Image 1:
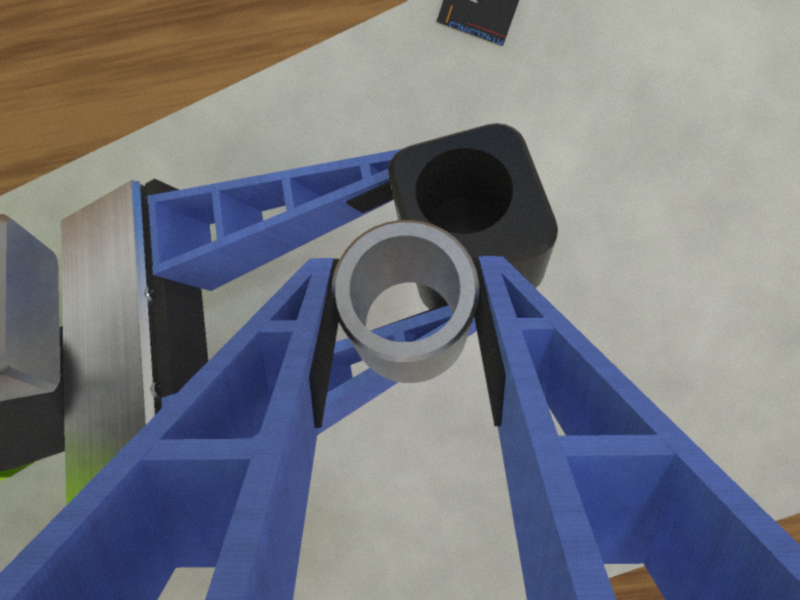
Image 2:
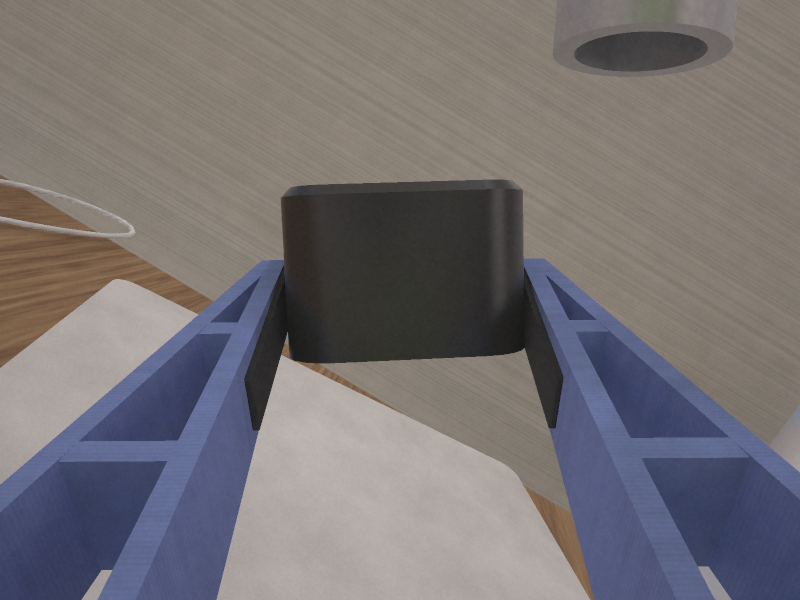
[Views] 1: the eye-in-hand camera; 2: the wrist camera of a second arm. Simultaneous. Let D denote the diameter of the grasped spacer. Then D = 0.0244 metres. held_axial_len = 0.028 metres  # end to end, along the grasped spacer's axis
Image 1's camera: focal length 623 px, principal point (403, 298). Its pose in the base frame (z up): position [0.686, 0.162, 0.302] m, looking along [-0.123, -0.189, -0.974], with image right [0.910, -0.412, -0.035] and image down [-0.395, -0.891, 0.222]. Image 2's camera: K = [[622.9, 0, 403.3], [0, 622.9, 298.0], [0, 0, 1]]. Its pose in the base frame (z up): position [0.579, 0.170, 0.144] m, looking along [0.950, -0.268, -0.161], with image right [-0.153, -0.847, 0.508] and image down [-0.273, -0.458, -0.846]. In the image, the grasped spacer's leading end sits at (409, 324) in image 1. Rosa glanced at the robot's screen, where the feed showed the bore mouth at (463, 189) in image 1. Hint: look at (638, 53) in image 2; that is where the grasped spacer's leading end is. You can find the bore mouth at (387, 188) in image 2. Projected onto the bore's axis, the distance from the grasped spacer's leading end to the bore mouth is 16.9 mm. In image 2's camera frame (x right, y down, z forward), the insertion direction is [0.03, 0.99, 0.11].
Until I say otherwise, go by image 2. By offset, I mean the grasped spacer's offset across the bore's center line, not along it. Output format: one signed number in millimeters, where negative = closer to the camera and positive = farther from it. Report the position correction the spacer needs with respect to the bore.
14.1

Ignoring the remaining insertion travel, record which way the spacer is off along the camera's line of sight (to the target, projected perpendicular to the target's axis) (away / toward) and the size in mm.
Toward, 14.1 mm

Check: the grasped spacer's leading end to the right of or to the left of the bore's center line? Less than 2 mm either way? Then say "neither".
Right

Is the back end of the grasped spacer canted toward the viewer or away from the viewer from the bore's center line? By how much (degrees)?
3° away

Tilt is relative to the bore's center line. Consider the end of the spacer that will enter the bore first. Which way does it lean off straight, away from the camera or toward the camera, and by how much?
Toward the camera, 3°

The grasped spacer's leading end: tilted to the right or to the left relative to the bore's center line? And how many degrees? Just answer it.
5° left

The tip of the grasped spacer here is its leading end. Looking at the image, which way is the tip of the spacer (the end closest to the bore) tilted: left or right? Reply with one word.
left
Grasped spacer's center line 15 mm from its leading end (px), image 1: (407, 307)
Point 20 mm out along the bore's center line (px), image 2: (383, 74)
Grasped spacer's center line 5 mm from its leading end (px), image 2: (641, 17)
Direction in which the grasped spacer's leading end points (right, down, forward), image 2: [-0.06, 0.99, 0.08]
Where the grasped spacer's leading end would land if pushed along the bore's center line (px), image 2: (637, 171)
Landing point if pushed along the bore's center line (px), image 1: (415, 346)

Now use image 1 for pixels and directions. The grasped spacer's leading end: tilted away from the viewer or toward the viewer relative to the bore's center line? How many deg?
5° away

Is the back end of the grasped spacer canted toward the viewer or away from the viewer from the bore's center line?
Toward
